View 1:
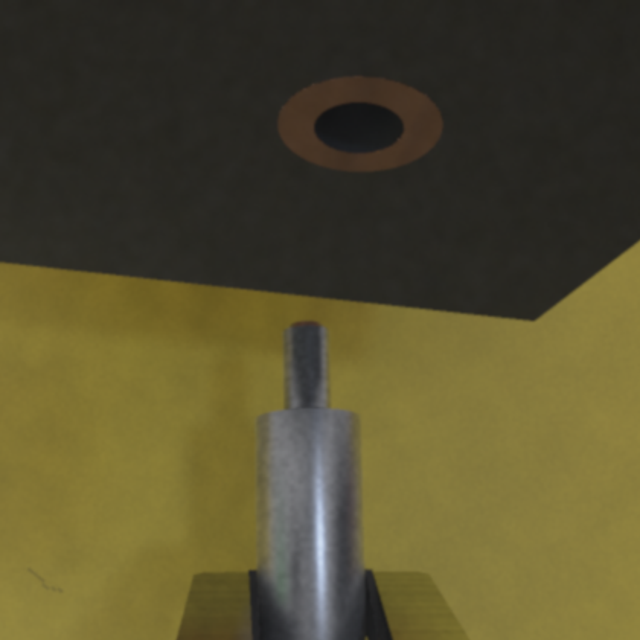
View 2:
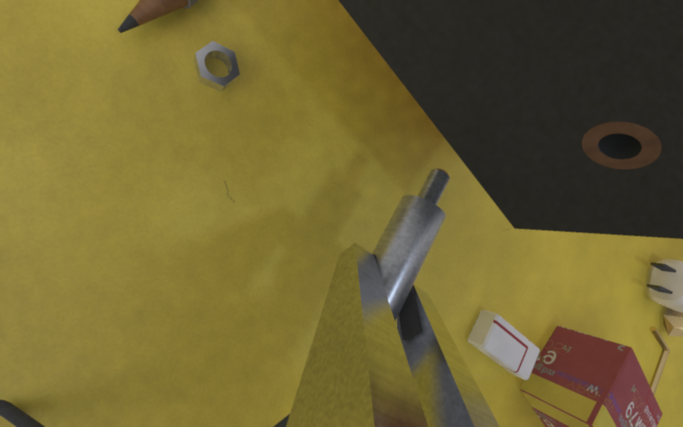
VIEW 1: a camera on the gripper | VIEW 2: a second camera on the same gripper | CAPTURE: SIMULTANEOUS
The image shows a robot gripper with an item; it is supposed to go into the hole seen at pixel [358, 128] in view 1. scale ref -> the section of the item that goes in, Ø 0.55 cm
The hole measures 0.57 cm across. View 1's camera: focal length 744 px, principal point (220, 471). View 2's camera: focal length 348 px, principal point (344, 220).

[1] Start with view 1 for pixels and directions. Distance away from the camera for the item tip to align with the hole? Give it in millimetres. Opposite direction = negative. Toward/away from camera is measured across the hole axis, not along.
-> -39.6
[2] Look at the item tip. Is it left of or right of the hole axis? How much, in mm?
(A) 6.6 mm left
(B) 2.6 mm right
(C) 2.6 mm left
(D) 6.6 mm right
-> C
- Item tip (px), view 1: (305, 325)
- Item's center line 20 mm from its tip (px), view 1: (308, 496)
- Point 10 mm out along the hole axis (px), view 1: (342, 279)
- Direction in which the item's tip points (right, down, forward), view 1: [0.00, -0.99, 0.12]
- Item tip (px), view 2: (441, 172)
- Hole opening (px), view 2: (619, 146)
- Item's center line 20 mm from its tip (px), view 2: (407, 238)
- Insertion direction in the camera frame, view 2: [0.57, -0.77, 0.28]
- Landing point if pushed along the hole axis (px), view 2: (442, 171)
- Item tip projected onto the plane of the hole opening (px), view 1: (306, 322)
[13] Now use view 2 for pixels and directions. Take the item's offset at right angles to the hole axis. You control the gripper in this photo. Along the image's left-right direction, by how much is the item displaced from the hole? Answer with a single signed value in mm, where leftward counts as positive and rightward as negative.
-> +26.1 mm
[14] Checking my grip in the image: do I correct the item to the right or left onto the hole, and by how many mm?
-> Right, 26.1 mm
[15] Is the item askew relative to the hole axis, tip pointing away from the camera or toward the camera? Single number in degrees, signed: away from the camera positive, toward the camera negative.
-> -5
